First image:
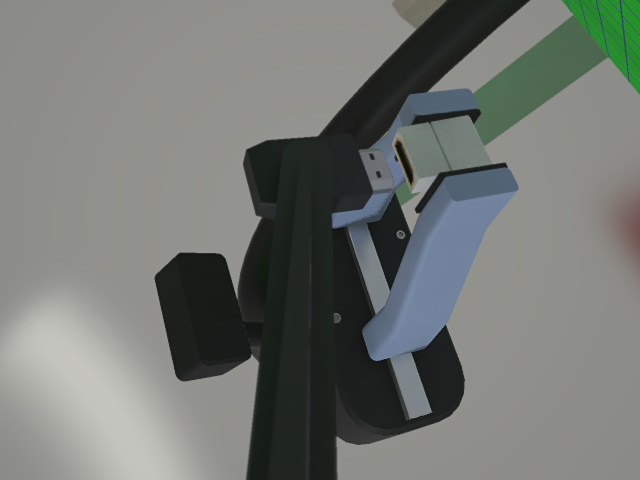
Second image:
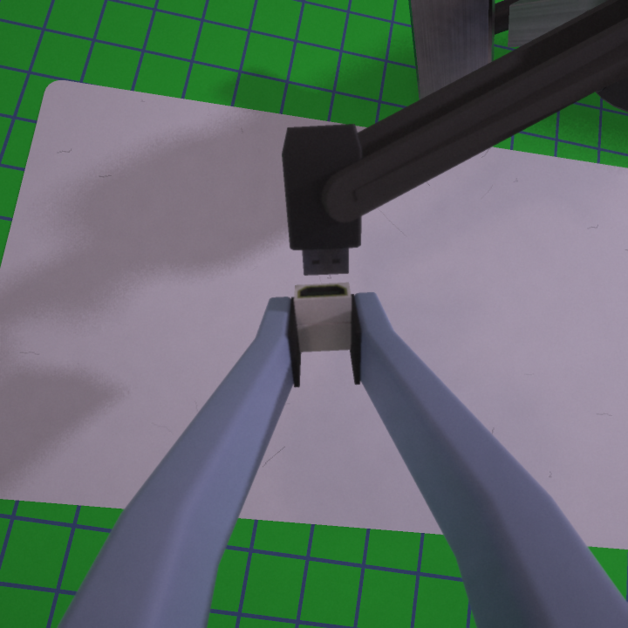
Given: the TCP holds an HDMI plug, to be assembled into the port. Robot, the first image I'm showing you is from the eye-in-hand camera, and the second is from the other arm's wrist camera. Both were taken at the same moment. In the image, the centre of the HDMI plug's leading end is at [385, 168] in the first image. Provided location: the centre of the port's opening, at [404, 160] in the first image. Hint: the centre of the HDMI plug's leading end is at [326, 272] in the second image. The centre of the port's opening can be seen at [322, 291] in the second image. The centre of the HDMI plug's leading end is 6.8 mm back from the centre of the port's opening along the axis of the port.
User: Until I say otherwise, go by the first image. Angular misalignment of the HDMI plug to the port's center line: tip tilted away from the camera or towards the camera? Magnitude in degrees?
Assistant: away, 9°
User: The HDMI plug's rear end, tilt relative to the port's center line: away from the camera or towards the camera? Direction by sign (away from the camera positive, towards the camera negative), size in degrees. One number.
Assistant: -9
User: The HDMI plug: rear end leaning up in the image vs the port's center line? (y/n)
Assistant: yes
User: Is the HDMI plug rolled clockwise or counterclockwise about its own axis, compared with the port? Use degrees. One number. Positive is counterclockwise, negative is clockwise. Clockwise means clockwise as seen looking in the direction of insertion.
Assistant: -1
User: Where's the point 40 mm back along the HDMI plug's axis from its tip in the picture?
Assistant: [254, 182]
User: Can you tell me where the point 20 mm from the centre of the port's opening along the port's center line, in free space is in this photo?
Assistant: [341, 173]
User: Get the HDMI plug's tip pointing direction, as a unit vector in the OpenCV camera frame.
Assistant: [0.93, -0.13, 0.35]
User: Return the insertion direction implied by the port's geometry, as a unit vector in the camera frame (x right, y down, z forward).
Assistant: [0.96, -0.20, 0.19]
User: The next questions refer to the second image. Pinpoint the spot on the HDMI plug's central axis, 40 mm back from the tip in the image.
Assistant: [321, 129]
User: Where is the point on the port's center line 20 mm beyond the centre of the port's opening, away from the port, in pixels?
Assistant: [319, 234]
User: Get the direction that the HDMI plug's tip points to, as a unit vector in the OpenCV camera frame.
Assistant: [0.05, 0.89, 0.46]
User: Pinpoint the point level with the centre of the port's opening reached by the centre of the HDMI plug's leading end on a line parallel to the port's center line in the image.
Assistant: [326, 289]
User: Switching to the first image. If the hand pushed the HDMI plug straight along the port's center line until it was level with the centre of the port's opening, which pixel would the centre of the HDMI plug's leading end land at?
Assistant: [406, 164]
